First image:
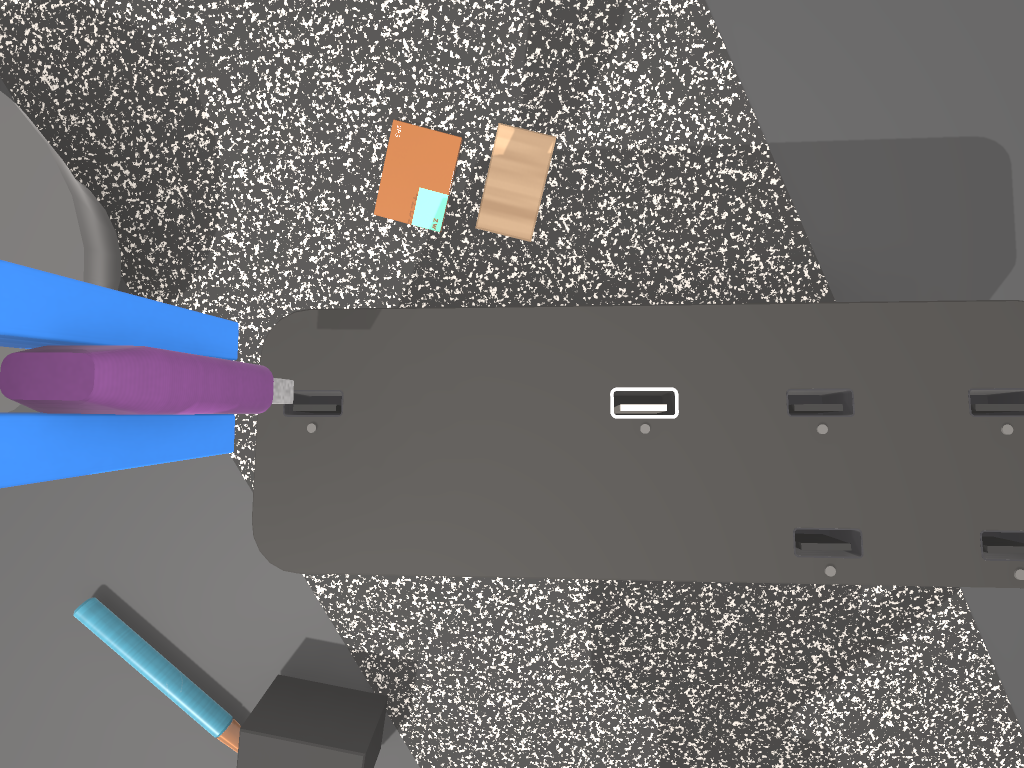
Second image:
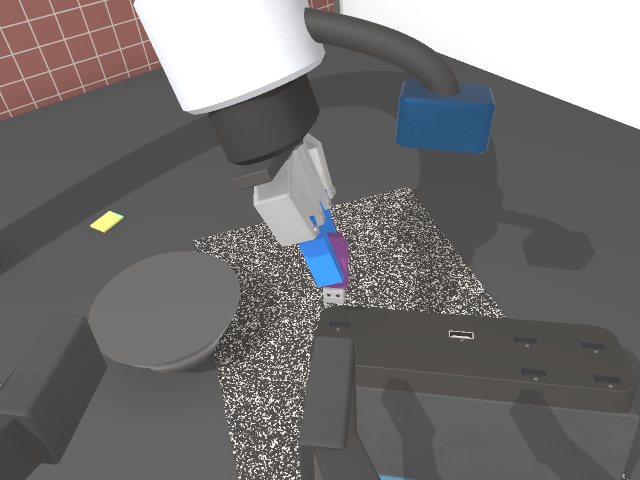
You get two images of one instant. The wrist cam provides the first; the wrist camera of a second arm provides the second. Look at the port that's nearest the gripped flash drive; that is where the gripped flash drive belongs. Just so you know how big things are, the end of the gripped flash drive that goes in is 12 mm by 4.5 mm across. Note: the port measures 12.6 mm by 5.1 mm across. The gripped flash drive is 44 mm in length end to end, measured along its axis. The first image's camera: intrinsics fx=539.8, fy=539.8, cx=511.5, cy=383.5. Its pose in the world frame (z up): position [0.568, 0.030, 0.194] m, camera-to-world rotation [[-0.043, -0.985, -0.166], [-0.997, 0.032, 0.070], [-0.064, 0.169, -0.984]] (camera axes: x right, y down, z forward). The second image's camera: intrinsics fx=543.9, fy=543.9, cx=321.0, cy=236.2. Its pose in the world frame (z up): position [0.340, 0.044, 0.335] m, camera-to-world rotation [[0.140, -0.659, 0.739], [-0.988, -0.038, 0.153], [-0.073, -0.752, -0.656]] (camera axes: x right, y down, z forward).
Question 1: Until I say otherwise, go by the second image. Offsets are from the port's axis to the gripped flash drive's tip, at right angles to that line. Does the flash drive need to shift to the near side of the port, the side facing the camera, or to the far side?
near
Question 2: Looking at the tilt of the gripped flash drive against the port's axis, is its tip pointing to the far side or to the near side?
Far side
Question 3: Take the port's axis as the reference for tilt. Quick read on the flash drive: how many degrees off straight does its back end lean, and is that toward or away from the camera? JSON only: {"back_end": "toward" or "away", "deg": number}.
{"back_end": "toward", "deg": 3}
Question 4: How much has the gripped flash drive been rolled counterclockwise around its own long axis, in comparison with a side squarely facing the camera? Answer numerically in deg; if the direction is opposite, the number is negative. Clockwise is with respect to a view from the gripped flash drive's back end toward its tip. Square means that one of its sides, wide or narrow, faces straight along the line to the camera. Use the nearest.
-11
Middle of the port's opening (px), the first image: (313, 403)
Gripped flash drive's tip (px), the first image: (263, 391)
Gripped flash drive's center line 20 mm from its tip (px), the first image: (194, 386)
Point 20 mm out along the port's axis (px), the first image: (265, 395)
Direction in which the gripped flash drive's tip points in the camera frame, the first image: [0.07, 0.05, 1.00]
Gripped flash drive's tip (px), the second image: (334, 301)
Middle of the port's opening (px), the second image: (339, 324)
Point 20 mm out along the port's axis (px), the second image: (339, 295)
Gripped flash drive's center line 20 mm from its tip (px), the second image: (333, 272)
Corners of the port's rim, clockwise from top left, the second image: (329, 321), (350, 322), (349, 327), (328, 325)
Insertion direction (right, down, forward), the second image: [0.03, 0.90, 0.43]
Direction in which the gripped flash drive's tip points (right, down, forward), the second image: [0.03, 0.88, 0.48]
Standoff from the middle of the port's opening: 15.1 mm
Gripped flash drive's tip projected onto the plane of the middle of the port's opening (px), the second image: (334, 322)
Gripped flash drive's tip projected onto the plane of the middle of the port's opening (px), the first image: (299, 397)
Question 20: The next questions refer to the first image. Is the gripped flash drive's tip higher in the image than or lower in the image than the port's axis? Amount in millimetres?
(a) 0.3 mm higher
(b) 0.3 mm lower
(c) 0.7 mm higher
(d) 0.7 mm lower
c
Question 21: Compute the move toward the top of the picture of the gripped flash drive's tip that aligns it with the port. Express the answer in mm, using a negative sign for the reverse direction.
-0.7
